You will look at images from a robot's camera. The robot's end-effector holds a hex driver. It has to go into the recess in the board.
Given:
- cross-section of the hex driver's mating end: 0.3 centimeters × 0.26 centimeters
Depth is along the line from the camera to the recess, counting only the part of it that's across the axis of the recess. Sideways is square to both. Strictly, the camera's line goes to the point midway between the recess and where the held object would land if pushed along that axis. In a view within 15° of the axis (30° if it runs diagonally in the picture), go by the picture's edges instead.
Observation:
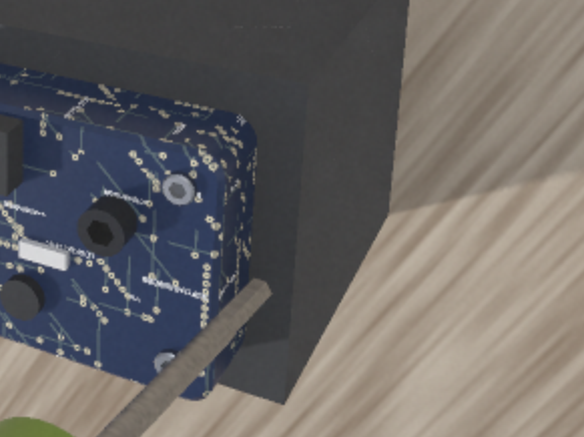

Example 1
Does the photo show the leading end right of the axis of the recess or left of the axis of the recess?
Right

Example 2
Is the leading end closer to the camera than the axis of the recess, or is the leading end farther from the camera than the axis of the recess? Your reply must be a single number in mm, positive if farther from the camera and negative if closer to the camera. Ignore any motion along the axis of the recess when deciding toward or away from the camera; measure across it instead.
-12.5

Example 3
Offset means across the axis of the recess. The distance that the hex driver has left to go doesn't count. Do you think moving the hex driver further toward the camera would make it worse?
Yes
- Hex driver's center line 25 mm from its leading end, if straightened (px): (186, 400)
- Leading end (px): (260, 288)
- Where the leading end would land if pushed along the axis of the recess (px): (273, 269)

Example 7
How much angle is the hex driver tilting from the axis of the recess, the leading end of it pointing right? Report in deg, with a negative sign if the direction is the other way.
+5

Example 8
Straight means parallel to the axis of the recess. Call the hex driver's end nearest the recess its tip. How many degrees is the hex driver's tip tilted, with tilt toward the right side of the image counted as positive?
5°
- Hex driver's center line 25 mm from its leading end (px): (158, 395)

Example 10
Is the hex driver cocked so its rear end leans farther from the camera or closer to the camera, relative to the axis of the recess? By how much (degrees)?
Farther, 5°

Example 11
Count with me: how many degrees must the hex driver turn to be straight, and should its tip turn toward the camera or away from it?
5 degrees, away from the camera.
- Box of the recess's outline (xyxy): [87, 220, 113, 246]
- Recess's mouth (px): (100, 233)
